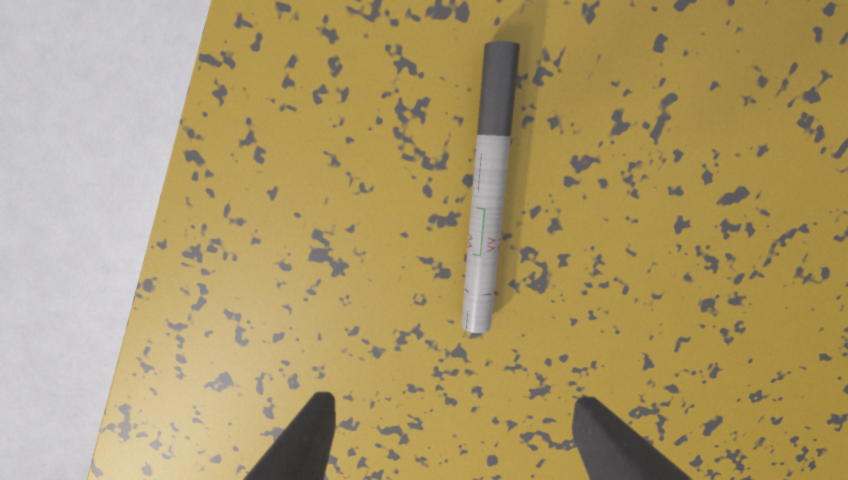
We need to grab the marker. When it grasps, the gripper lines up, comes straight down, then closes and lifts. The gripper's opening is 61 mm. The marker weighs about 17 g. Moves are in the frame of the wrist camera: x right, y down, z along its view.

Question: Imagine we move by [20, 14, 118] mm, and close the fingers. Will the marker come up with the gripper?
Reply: No.

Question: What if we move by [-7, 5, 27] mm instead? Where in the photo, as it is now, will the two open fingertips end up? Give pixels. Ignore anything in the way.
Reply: [332, 393] and [521, 396]

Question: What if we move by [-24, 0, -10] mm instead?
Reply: [221, 429] and [484, 434]

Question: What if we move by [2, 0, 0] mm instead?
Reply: [342, 411] and [579, 415]

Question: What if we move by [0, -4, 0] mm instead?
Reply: [335, 395] and [573, 400]
